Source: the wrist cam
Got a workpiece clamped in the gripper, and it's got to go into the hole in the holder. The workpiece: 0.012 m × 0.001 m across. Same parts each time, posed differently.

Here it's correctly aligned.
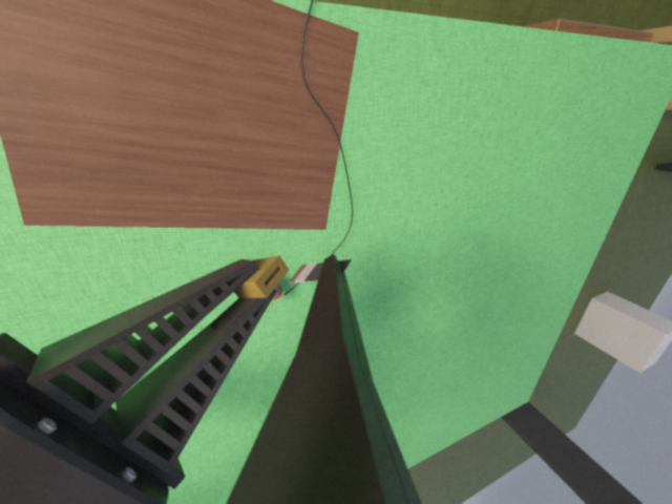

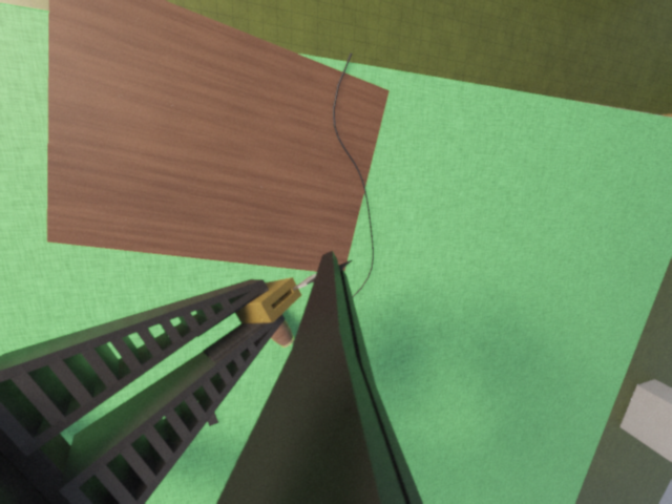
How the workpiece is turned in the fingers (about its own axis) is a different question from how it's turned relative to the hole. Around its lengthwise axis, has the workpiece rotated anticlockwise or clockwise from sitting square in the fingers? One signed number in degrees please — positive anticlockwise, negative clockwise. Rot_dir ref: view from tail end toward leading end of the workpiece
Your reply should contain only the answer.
-16

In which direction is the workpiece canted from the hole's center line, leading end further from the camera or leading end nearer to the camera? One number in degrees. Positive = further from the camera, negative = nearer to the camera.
4

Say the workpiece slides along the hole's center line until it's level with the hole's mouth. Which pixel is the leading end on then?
(300, 283)

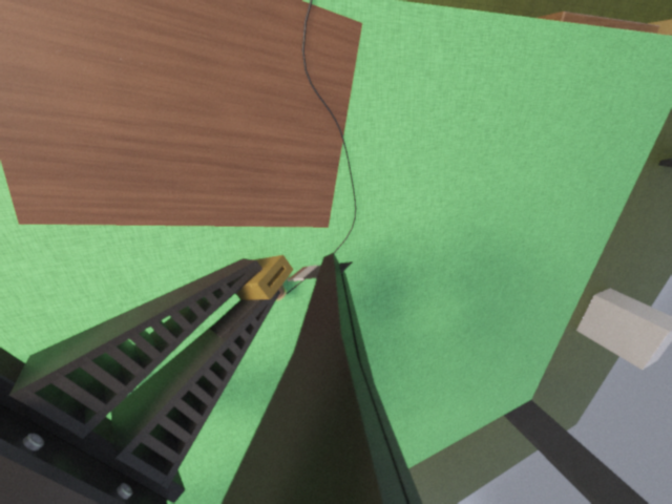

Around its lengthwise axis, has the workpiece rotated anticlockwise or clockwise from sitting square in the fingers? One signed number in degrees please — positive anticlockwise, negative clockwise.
-12

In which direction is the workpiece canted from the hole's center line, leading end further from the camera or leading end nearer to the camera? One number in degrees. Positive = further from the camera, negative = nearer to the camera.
0

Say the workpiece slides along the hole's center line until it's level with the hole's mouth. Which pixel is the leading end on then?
(283, 274)

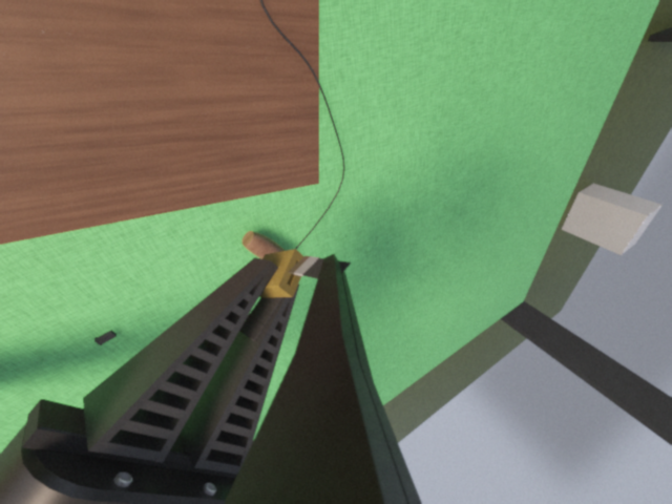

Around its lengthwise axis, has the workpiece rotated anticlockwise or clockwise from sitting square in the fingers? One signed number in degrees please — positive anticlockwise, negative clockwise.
-1

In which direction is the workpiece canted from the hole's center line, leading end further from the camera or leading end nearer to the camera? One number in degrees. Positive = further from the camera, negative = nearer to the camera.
6

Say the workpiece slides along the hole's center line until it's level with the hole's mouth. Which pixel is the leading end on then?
(295, 264)

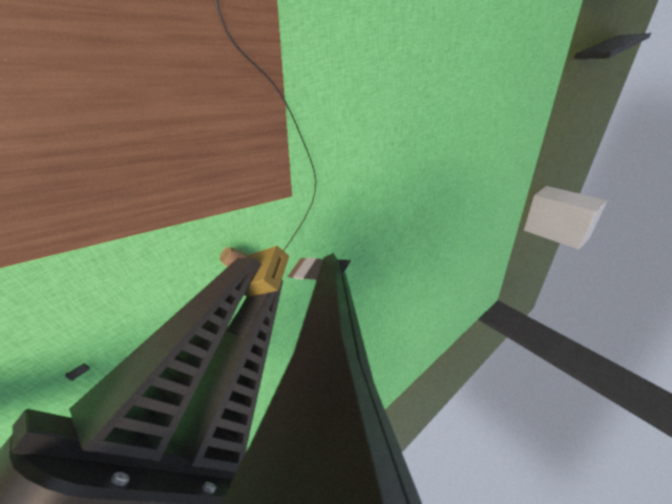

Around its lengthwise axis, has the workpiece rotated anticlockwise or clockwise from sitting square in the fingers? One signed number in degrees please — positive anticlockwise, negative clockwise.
6

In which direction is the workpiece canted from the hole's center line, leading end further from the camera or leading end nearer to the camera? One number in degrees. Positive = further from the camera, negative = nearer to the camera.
6

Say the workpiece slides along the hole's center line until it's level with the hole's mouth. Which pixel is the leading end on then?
(276, 272)

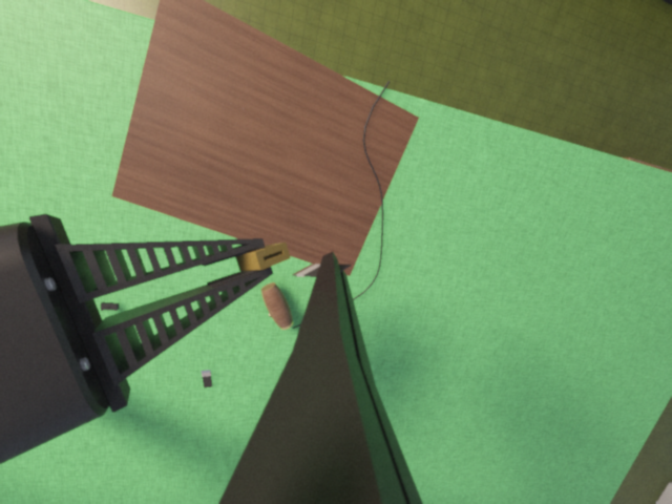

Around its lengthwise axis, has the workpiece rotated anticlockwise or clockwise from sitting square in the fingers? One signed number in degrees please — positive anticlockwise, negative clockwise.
-16

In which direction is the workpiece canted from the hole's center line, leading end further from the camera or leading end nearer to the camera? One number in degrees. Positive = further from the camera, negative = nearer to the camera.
7

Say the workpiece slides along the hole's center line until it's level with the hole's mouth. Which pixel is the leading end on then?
(269, 271)

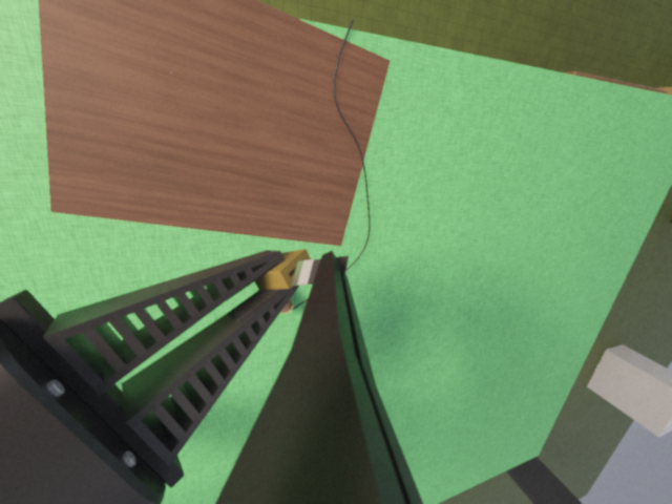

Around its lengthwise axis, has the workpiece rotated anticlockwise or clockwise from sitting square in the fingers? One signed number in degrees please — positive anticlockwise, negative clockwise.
24

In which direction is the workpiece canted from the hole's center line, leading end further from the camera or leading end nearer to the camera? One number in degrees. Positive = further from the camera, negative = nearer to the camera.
-1

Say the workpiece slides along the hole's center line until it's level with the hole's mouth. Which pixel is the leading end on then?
(290, 273)

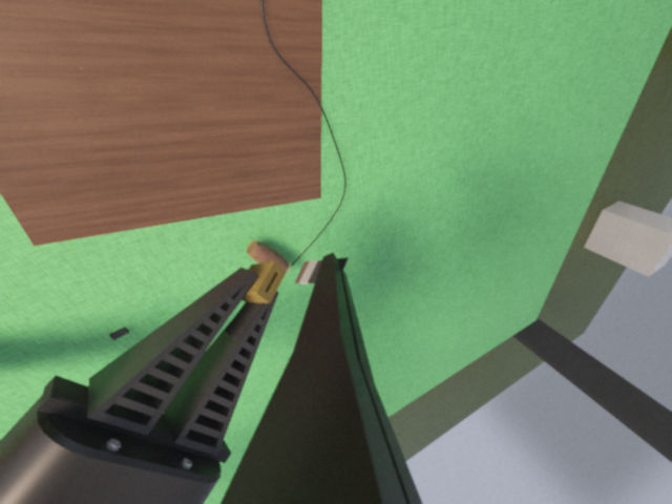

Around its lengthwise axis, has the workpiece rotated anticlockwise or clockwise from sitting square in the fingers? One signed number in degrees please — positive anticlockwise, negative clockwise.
17

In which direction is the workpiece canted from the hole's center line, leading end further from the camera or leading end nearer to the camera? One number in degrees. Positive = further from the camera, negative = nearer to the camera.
6

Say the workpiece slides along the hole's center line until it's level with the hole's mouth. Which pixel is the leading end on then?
(267, 275)
